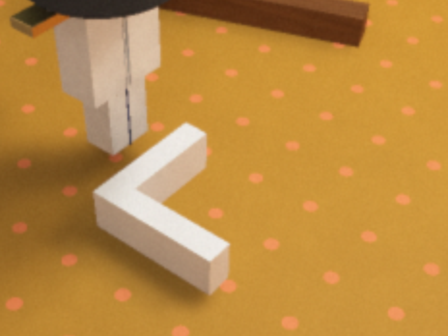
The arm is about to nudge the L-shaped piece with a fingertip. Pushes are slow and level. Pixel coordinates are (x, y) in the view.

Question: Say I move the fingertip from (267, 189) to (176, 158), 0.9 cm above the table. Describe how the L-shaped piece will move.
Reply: It slides, and turns counterclockwise by about 25° (seen from above).
